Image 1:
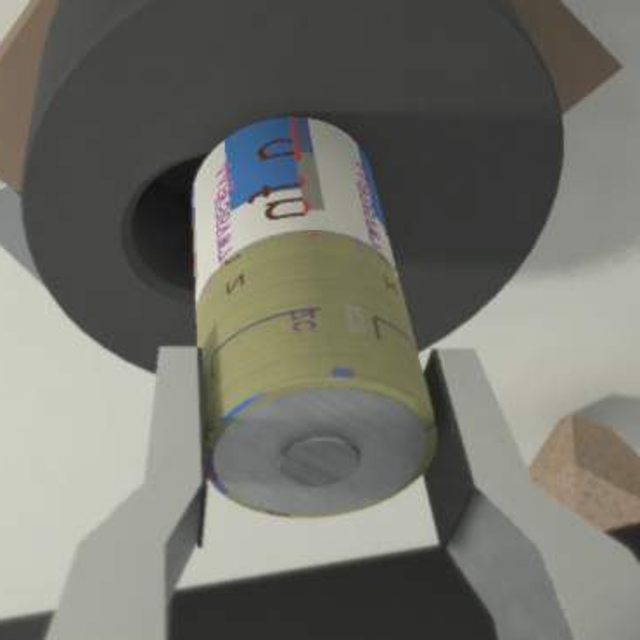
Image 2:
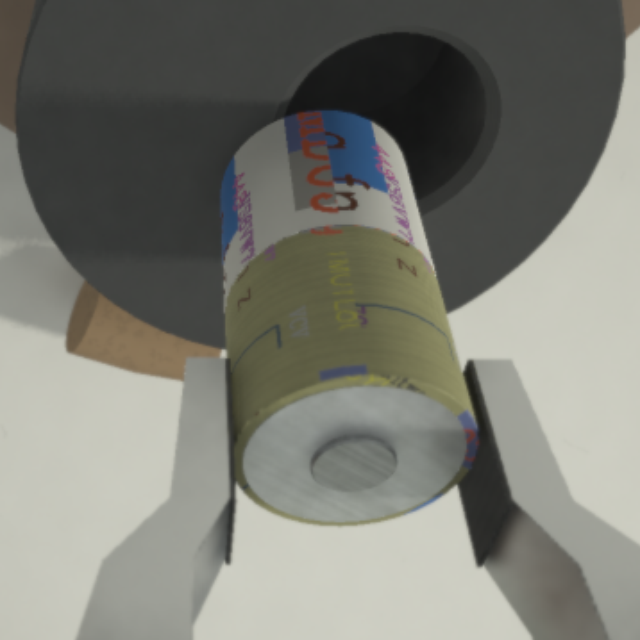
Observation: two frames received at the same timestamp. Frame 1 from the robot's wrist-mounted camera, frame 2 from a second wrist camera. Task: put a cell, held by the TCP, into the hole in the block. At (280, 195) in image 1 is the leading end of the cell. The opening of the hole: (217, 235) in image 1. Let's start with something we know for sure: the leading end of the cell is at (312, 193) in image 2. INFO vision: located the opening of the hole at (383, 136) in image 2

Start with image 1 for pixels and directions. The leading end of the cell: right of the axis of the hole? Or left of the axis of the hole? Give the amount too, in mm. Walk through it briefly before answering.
Tip at (280, 195), hole at (217, 235)
Gap along the axis ≈ 1.4 mm
Pushed straight in, it lands at (280, 190)
Its miss has a component of 66.2 px right
Scale that way ≈ 5.26 px/mm
Offset = 66.2 / 5.26 = 12.6 mm
Answer: Right, 12.6 mm
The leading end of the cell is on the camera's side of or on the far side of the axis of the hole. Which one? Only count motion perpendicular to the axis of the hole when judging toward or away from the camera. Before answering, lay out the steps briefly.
Image 1: tip at (280, 195), hole at (217, 235)
Image 2: tip at (312, 193), hole at (383, 136)
Let g be the gap along the axis, d the offset away from image 1's camera, and s the offset to the right in image 1
s ≈ 12.6 mm
In image 1 it looks -6.3 mm out along the axis: 0.63 g + 0.78 d - 0.04 s = -6.3
In image 2 it looks 5.5 mm out along the axis: 0.56 g - 0.81 d - 0.17 s = 5.5
Solving: g = 1.3 mm, d = -8.5 mm
Answer: Camera's side
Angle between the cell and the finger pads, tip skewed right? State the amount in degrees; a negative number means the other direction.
0
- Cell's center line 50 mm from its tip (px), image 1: (309, 398)
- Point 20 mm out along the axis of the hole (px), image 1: (222, 305)
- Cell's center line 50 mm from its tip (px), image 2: (343, 400)
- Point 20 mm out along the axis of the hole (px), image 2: (401, 207)
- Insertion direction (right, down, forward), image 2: [0.02, -0.76, 0.64]
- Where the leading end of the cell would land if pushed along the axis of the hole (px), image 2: (311, 188)
